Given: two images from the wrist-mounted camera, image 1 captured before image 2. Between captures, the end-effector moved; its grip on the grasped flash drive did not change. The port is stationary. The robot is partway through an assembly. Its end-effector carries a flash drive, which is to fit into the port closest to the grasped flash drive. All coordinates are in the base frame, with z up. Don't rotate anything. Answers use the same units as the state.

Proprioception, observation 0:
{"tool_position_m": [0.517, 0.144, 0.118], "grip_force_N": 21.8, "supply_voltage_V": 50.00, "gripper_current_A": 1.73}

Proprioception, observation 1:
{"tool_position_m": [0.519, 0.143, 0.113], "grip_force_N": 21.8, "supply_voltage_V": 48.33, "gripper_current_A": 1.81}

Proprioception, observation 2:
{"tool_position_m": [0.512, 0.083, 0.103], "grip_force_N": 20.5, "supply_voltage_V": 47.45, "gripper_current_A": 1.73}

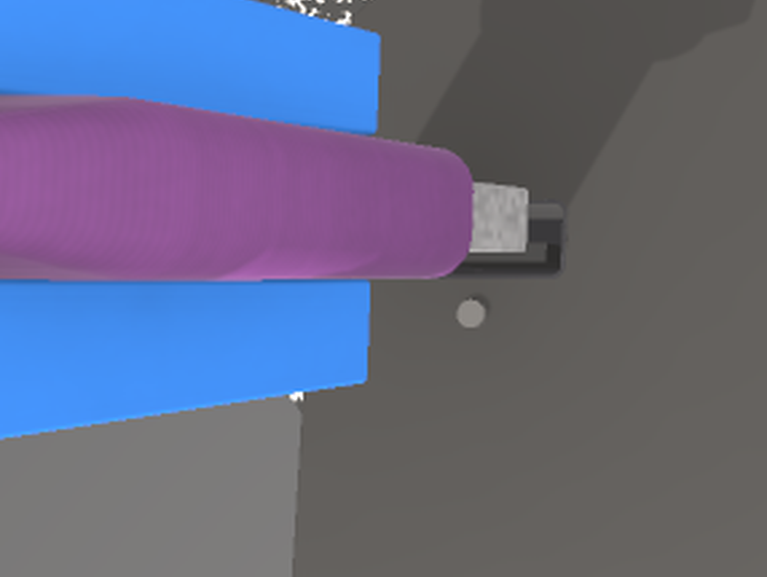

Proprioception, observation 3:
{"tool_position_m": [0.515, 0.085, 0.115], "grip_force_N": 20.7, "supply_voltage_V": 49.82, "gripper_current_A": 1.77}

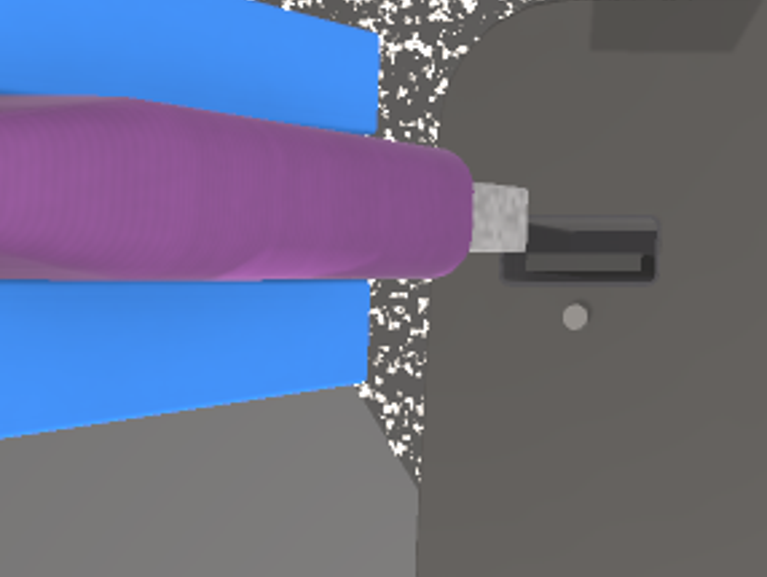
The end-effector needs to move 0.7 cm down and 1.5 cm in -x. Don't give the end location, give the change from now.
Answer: [-0.015, 0.000, -0.007]
